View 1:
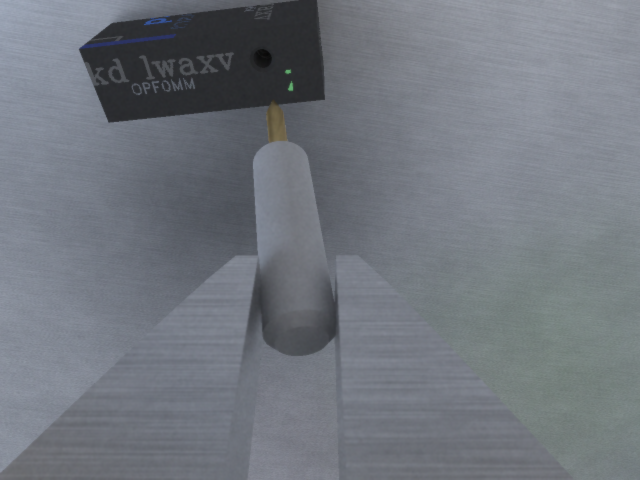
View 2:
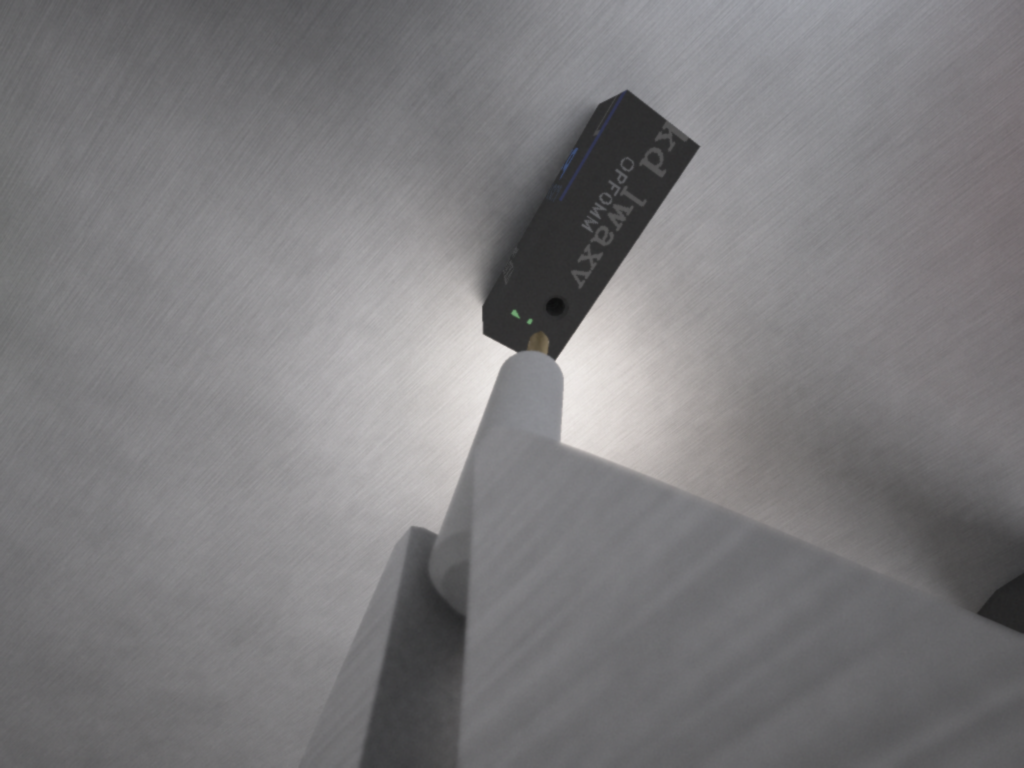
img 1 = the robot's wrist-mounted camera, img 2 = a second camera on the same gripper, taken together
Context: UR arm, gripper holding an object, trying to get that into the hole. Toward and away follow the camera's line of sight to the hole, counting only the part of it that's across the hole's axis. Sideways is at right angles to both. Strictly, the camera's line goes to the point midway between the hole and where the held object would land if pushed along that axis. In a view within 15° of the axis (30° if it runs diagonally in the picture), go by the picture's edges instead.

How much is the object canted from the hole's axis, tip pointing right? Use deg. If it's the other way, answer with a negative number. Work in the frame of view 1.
-9

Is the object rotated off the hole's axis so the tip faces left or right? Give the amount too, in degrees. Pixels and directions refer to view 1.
left, 9 deg

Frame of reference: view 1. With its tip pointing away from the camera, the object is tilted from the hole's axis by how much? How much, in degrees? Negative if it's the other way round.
-6

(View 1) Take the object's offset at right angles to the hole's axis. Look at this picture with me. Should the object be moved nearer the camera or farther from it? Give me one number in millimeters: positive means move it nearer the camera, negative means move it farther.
+3.7 mm
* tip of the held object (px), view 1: x=273, y=100
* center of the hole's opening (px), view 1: x=262, y=59
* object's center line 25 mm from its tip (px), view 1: x=279, y=152
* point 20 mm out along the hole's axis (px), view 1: x=255, y=82
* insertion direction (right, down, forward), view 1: [0.00, -0.62, 0.78]
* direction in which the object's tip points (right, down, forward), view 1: [-0.13, -0.72, 0.68]
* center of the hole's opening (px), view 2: x=555, y=307
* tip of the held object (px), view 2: x=541, y=332
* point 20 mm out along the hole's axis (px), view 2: x=567, y=329
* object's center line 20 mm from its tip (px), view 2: x=534, y=362
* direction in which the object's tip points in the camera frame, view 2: [0.13, -0.44, 0.89]
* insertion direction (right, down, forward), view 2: [-0.06, -0.43, 0.90]
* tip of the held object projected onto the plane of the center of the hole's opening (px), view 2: x=532, y=310
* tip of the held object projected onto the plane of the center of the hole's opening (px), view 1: x=277, y=76
